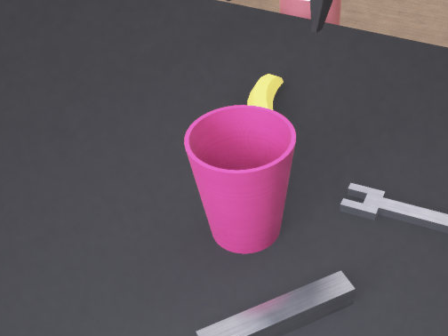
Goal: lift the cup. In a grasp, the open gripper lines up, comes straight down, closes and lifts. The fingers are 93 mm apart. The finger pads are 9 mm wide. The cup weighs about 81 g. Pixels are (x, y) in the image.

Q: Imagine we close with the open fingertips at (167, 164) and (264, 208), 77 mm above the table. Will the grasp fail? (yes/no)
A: yes
